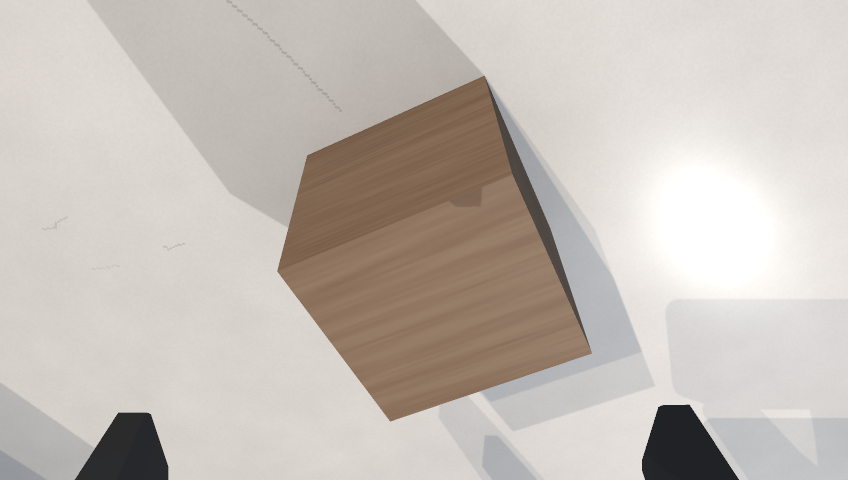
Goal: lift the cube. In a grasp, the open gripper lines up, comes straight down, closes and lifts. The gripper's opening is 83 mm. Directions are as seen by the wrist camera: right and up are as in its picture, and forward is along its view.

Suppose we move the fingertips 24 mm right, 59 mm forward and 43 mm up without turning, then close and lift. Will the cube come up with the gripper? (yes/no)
no

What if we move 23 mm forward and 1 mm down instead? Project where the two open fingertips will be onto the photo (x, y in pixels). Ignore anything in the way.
[204, 414] and [612, 408]
